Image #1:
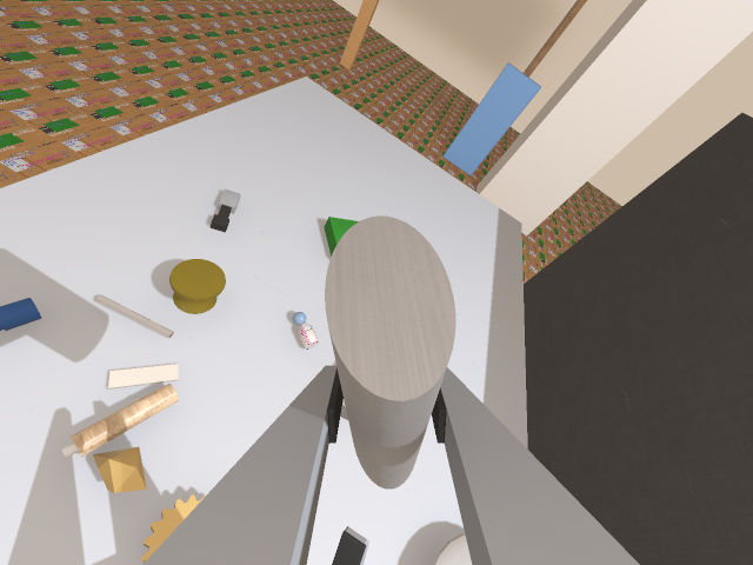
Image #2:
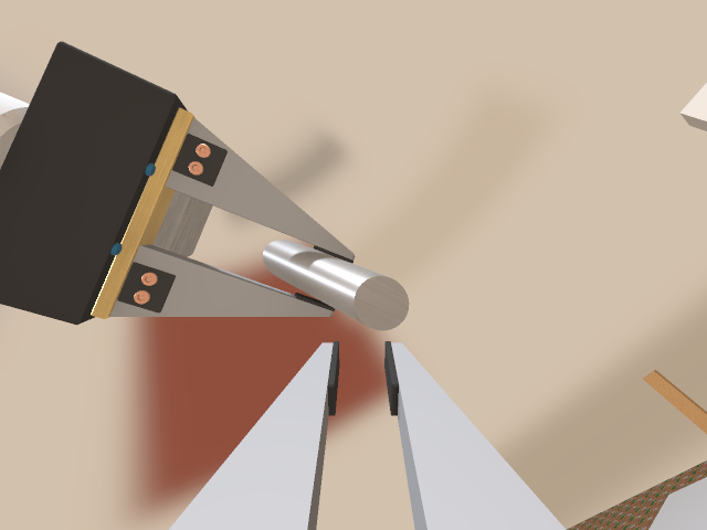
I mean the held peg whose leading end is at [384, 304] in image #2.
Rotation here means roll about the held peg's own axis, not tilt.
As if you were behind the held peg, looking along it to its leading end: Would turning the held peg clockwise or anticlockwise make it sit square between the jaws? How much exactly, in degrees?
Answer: Clockwise, 5 degrees
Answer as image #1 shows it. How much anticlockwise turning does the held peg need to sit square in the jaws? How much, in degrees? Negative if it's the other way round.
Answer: -5
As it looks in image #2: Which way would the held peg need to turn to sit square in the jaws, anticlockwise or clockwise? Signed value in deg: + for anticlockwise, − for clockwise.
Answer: 5
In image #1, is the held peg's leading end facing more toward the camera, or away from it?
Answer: Away
